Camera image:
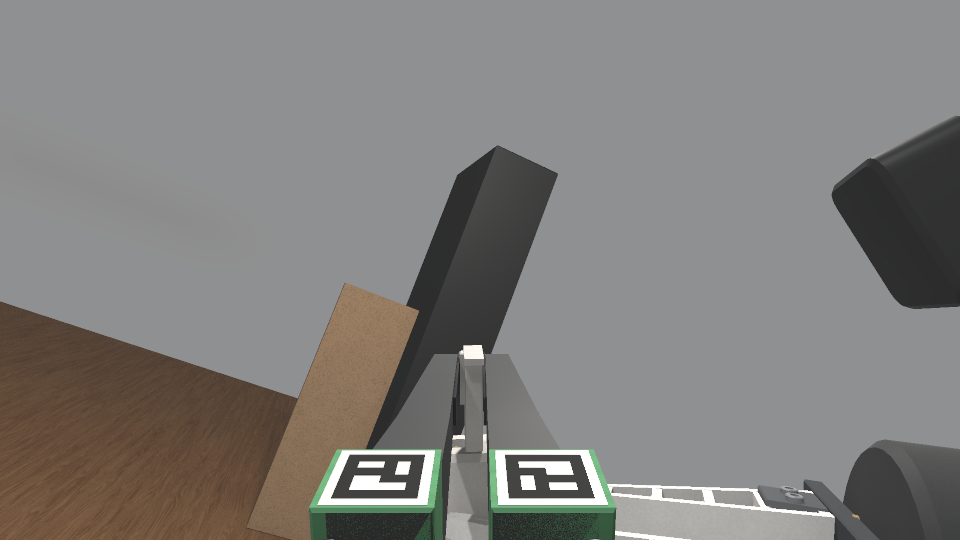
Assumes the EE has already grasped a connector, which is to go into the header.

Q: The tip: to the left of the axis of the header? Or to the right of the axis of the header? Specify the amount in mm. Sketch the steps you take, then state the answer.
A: Tip at (473, 444), header at (456, 443)
Gap along the axis ≈ 1.4 mm
Pushed straight in, it lands at (473, 448)
Its miss has a component of 17.2 px to the right
Scale that way ≈ 3.28 px/mm
Offset = 17.2 / 3.28 = 5.2 mm
Final answer: Right, 5.2 mm

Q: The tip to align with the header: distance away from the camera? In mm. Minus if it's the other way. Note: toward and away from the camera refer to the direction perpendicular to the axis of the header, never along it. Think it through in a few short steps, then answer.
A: Tip at (473, 444), header at (456, 443)
Gap along the axis ≈ 1.4 mm
Pushed straight in, it lands at (473, 448)
Its miss has a component of 6.1 px nearer to the camera
Scale that way ≈ 0.78 px/mm
Offset = 6.1 / 0.78 = 7.8 mm
Final answer: +7.8

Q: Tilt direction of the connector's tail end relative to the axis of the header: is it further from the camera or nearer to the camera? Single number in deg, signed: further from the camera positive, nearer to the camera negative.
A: -15

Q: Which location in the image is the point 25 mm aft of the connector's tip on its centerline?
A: (473, 364)

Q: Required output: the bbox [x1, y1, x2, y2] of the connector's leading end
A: [464, 435, 482, 452]

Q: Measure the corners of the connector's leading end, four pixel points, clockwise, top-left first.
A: (464, 436), (480, 435), (482, 452), (465, 452)

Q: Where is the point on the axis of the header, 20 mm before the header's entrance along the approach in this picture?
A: (454, 378)

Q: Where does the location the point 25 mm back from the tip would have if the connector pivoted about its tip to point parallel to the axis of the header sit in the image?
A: (471, 359)
